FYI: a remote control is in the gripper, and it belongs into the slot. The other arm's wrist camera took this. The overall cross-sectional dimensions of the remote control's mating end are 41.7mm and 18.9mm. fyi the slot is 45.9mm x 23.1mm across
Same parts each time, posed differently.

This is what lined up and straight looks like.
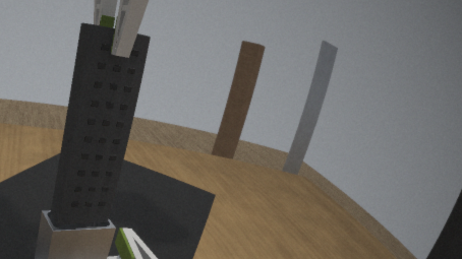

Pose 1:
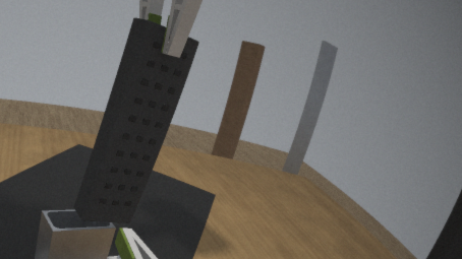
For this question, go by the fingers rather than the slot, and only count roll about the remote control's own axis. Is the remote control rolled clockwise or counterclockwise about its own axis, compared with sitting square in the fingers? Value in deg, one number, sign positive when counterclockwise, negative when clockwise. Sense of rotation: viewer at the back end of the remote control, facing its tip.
0.1
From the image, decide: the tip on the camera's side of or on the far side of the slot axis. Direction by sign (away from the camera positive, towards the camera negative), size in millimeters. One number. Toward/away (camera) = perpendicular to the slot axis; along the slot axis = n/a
-3
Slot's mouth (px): [78, 218]
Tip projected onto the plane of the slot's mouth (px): [99, 226]
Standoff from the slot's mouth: 10 mm

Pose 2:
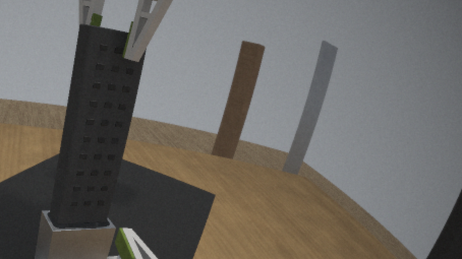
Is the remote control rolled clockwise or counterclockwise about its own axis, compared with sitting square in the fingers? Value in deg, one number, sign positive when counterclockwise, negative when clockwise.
-30.2
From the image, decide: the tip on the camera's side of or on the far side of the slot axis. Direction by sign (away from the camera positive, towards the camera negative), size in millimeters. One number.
2
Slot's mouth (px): [78, 218]
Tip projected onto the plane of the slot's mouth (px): [78, 217]
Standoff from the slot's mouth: 1 mm

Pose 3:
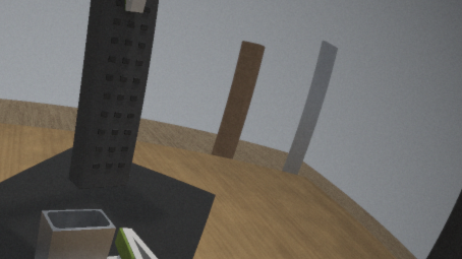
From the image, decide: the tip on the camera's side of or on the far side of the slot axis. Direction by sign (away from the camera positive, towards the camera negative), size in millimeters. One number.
6
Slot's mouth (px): [78, 218]
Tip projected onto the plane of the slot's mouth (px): [90, 217]
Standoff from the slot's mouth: 31 mm

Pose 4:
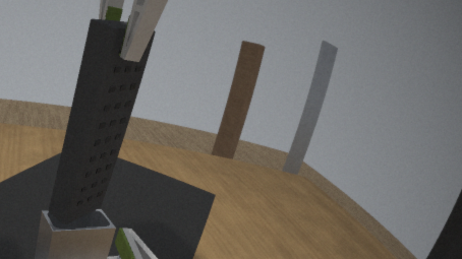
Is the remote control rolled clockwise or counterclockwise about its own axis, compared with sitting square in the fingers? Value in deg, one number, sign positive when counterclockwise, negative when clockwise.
26.1
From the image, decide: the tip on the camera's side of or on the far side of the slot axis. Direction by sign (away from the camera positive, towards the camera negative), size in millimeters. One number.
2
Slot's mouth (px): [78, 218]
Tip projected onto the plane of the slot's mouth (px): [73, 216]
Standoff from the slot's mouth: 7 mm

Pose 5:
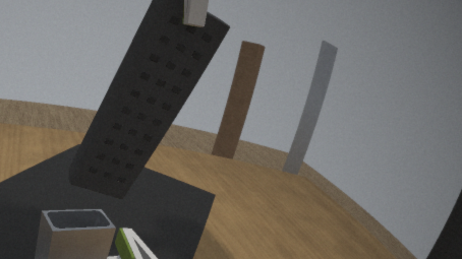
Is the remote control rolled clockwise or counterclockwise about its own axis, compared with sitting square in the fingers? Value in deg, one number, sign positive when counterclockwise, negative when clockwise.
3.5
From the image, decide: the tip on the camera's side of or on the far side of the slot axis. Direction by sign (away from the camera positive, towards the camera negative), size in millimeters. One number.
-2
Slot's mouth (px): [78, 218]
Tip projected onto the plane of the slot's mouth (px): [87, 221]
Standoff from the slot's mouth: 32 mm

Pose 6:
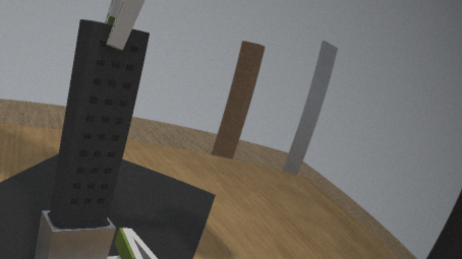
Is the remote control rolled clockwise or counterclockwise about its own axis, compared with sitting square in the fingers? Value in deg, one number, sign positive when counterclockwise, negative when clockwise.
15.3
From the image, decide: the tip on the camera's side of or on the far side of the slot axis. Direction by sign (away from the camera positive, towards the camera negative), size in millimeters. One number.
-1
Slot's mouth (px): [78, 218]
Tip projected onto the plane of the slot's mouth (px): [77, 218]
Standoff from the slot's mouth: 4 mm

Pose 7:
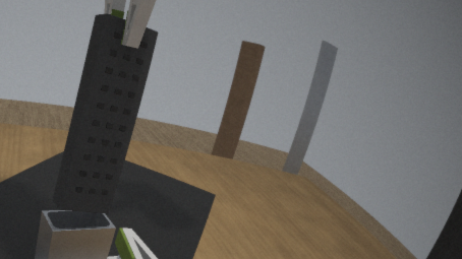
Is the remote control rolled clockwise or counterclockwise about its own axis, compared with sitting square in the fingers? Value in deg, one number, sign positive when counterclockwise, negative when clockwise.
-0.3
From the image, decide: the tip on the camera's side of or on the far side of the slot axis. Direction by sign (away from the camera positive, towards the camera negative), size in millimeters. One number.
3
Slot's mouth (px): [78, 218]
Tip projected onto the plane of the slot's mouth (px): [78, 217]
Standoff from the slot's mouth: 9 mm
